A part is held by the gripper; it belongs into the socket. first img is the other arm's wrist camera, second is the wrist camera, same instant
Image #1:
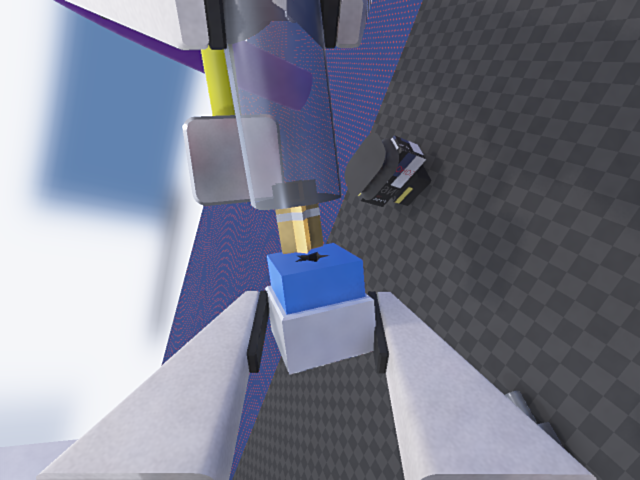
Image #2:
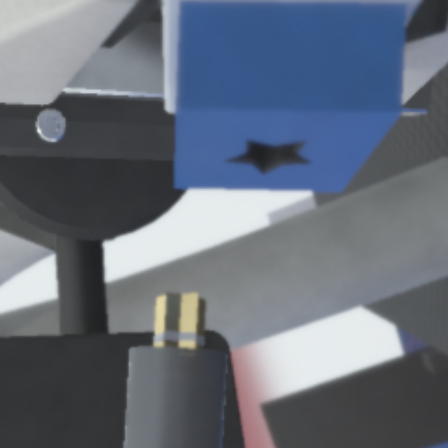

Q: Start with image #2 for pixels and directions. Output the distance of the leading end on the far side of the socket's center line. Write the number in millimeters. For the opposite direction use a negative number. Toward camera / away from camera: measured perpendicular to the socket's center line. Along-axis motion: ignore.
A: 26
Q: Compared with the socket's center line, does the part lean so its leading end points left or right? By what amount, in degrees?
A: Right, 1°
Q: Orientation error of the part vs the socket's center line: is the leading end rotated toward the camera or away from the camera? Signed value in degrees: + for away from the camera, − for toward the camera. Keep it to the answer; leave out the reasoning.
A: 1
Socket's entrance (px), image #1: [311, 257]
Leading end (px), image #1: [301, 248]
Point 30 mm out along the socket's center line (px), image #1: [297, 136]
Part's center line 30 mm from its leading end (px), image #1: [274, 59]
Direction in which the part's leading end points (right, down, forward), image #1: [0.13, 0.97, 0.23]
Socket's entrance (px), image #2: [270, 156]
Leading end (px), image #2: [181, 296]
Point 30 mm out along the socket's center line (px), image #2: [259, 446]
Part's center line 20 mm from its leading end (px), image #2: [173, 433]
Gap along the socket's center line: 10 mm
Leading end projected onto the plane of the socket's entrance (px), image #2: [184, 229]
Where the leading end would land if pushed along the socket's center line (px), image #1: [307, 301]
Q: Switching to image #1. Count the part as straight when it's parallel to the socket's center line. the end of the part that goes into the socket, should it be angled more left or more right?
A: left
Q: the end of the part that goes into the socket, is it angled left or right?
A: right
